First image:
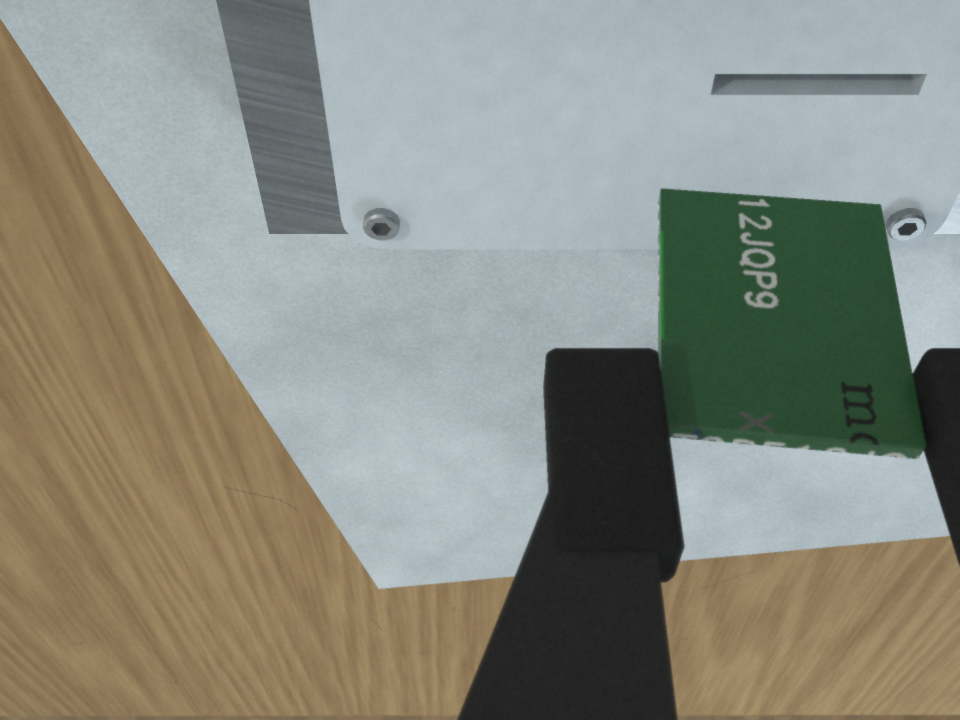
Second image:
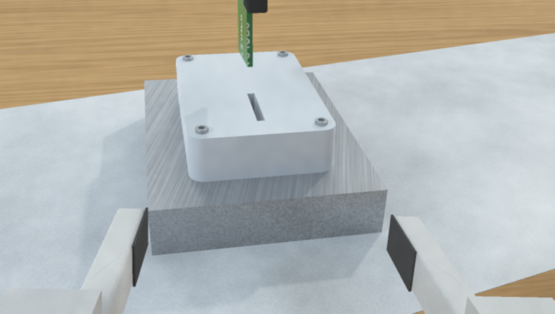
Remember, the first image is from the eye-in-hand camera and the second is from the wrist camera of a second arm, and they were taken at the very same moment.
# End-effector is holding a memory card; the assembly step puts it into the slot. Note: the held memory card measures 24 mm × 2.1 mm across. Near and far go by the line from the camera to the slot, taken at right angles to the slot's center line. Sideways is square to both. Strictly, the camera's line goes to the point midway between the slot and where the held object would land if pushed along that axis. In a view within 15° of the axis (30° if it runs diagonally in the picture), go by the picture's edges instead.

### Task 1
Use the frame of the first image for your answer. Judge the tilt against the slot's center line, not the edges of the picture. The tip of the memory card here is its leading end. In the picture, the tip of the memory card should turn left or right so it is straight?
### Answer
left
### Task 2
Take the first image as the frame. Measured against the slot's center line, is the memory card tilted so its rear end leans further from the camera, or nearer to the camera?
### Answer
nearer
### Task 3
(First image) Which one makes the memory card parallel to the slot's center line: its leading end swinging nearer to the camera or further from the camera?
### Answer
nearer
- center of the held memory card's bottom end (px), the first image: (767, 201)
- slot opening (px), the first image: (817, 84)
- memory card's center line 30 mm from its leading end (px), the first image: (788, 424)
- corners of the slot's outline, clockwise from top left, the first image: (715, 74), (927, 74), (918, 95), (710, 95)
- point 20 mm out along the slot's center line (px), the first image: (855, 202)
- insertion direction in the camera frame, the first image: [0.00, -0.79, 0.61]
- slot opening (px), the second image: (255, 106)
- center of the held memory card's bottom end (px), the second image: (245, 58)
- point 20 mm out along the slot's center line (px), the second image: (256, 58)
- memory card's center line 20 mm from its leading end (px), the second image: (244, 6)
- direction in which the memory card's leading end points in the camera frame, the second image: [-0.01, 0.91, 0.41]
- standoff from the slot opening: 0.0169 m
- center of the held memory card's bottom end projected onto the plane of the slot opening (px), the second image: (245, 98)
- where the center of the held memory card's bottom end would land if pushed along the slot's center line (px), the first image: (744, 104)
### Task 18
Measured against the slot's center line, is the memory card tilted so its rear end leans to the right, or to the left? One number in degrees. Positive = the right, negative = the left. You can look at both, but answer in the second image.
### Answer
-1.0
